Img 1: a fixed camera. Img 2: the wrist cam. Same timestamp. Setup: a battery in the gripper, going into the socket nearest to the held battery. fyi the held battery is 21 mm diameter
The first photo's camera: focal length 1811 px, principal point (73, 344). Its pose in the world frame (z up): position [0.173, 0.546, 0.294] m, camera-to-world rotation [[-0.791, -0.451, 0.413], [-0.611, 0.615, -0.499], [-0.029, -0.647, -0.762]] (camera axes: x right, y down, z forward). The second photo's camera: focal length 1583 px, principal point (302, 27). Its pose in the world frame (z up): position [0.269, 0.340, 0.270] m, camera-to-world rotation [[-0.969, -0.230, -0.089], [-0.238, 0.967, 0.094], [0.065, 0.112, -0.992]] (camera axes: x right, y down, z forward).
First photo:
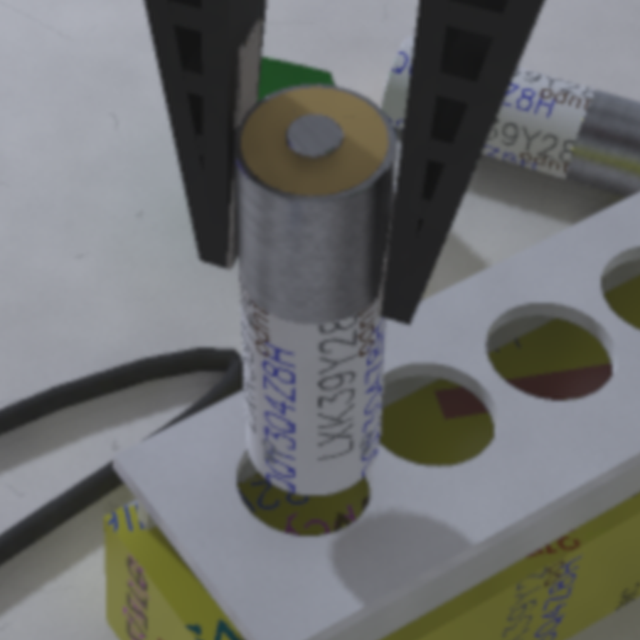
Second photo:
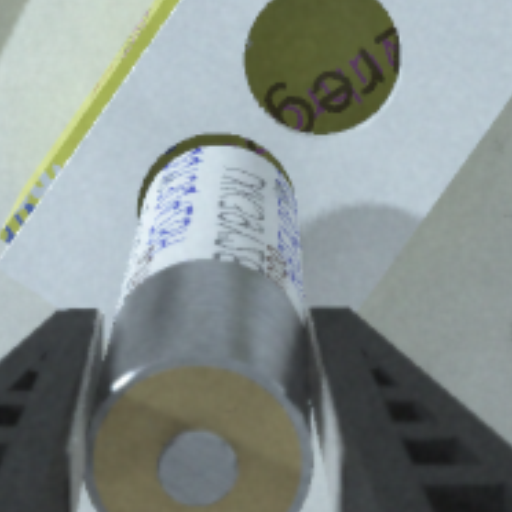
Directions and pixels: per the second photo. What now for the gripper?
Tilt the battery's rear end 2° to the right and 5° toward the top of the picture, pivoting on its tip. Move the battery 1 mm toward the bottom of the picture. Then push it straight in.
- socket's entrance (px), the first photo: (304, 480)
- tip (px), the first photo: (312, 440)
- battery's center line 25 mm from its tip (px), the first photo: (313, 347)
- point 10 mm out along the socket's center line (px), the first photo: (308, 443)
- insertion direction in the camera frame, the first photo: [0.03, 0.65, 0.76]
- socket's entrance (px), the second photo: (216, 211)
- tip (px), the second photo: (220, 220)
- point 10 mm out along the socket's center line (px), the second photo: (217, 228)
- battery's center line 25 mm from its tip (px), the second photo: (214, 286)
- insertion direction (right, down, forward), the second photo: [-0.06, -0.11, 0.99]
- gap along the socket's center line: 10 mm
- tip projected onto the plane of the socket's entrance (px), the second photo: (219, 204)
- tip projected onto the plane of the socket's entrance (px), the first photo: (308, 476)
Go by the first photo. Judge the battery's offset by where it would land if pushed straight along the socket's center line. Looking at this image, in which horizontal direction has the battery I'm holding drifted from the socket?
To the right.
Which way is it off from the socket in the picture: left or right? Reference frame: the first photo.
Right
